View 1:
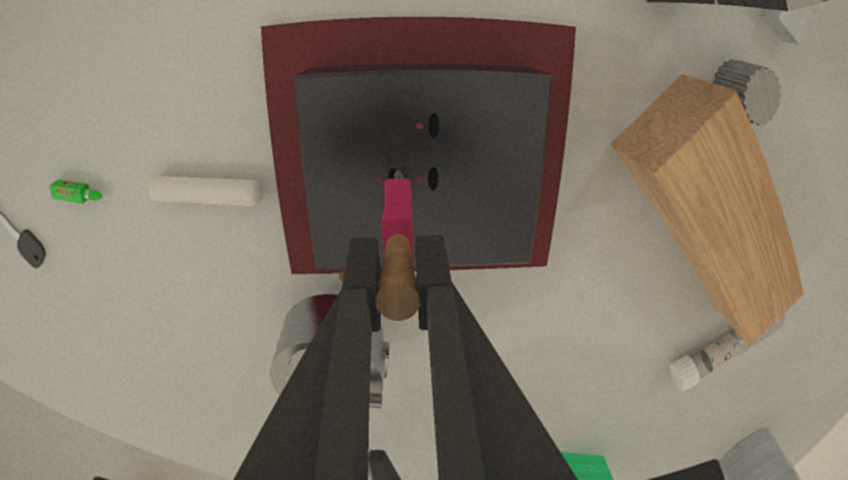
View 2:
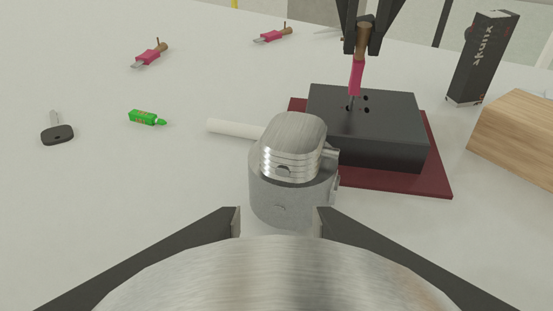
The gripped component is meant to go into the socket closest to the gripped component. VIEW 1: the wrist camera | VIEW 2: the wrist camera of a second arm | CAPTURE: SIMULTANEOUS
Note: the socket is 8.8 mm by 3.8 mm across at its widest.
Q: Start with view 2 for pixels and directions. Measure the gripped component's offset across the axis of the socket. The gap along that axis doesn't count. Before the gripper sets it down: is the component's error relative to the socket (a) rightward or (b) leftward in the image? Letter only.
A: a
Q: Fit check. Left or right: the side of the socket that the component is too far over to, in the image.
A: Right
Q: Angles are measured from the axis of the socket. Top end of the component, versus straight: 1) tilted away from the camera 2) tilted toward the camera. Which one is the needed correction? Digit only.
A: 1
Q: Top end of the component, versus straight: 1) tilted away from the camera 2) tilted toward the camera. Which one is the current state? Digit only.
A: 2
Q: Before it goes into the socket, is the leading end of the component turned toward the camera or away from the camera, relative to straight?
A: away
